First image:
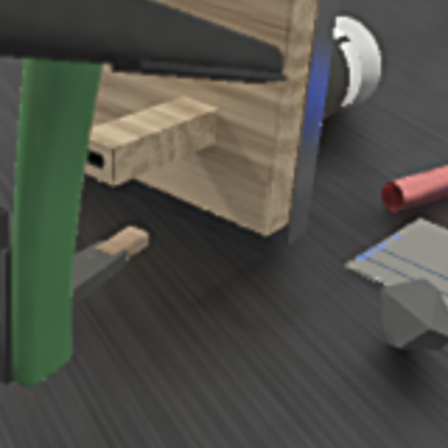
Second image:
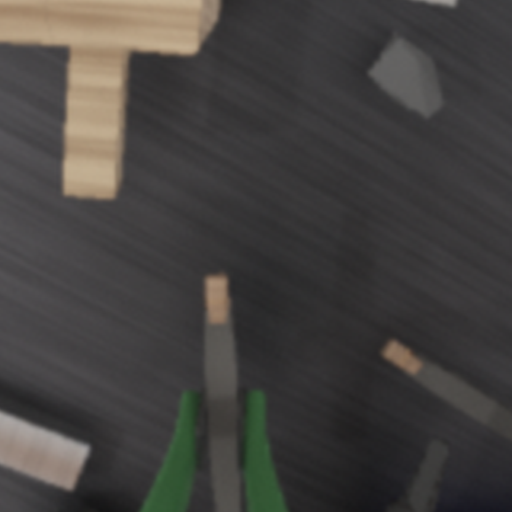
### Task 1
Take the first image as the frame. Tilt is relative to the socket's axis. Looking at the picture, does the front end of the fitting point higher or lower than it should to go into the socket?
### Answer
higher
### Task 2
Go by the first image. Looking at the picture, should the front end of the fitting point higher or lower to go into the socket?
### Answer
lower
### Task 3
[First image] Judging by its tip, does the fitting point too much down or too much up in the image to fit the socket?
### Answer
up
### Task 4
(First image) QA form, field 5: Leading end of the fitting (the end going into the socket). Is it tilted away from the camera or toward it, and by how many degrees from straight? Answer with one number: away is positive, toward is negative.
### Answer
6°
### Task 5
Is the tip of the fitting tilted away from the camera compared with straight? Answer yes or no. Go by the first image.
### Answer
yes
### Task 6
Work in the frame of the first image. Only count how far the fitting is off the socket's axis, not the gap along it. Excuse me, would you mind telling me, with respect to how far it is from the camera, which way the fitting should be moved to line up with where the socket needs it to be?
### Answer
Farther from the camera
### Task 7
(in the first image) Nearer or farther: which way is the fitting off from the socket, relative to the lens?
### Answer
Nearer
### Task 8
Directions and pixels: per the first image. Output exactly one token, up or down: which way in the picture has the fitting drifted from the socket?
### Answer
down
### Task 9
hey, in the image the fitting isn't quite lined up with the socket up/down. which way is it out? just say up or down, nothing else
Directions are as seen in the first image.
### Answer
down
